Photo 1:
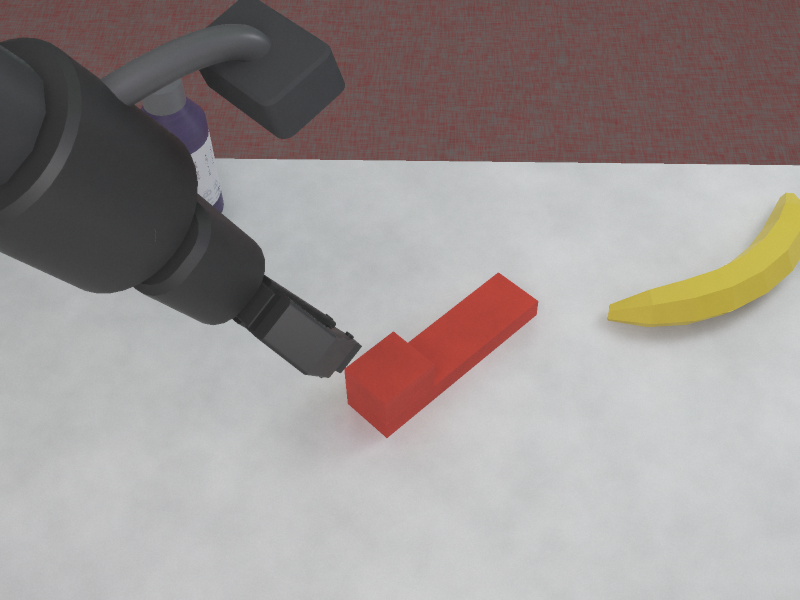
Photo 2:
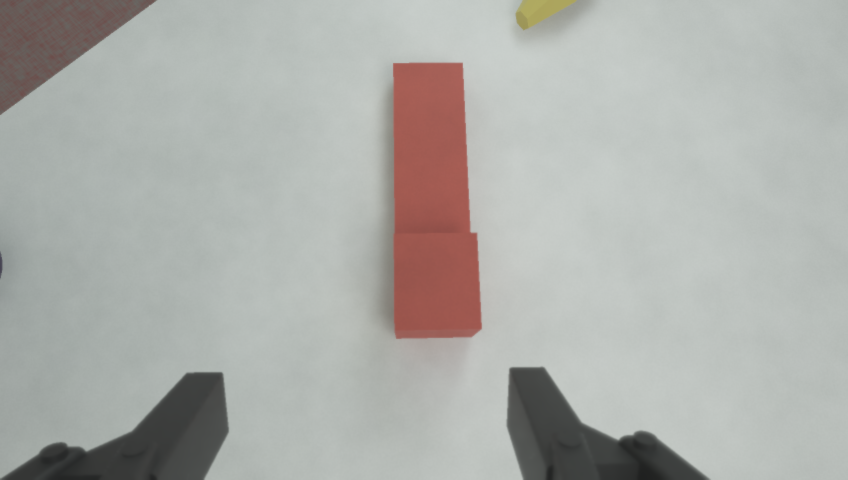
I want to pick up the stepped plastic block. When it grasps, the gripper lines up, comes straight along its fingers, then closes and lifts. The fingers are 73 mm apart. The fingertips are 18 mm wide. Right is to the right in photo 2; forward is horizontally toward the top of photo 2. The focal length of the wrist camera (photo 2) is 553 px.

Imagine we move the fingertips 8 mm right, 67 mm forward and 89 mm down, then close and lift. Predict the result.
It's held firmly, and lifts cleanly.
